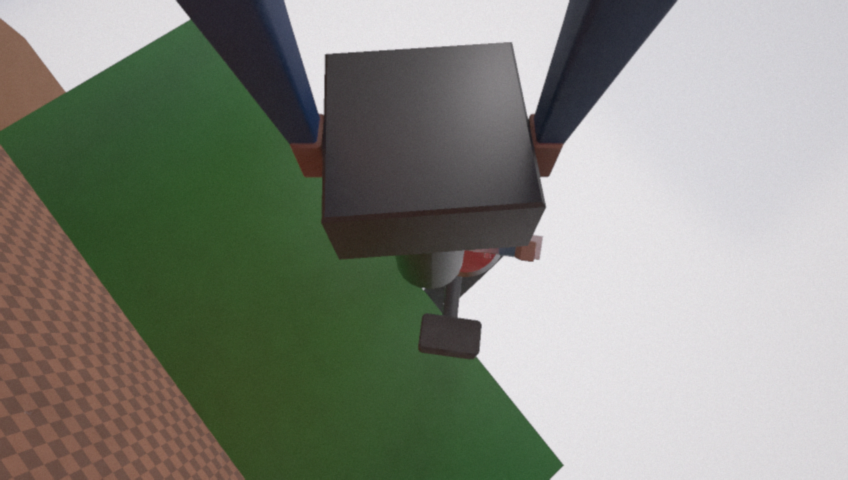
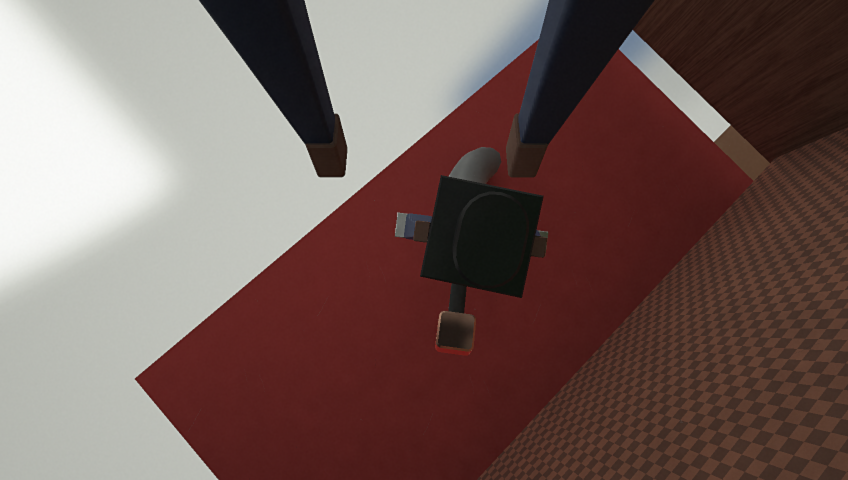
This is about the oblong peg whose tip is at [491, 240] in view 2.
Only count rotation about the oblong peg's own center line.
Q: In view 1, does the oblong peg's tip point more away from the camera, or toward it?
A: Away
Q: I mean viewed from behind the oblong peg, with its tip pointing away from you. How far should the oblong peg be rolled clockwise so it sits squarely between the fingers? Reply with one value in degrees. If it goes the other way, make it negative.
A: 4
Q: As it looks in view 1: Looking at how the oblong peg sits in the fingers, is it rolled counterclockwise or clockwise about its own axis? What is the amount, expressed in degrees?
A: Counterclockwise, 4°
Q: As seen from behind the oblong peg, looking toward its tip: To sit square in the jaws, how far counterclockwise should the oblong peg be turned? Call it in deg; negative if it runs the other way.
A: -4
